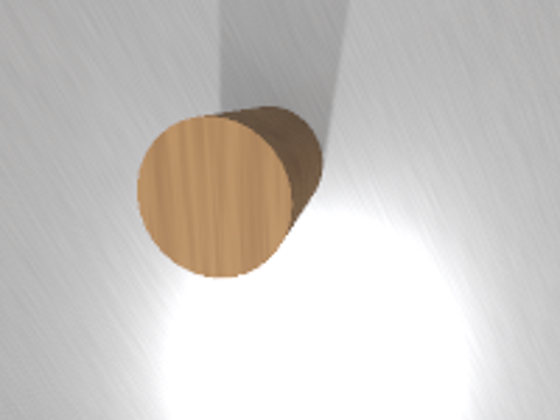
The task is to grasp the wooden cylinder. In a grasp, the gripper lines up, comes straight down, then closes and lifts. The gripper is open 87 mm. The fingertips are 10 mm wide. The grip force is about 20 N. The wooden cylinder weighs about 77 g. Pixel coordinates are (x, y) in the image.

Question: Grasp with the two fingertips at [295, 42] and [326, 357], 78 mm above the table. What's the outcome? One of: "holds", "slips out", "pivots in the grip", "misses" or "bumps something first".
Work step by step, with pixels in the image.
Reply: Way in: clear.
The fingers overlap it by 36 mm from their tips.
They meet a corner or a slope.
That's too steep for friction to hold.
Answer: slips out
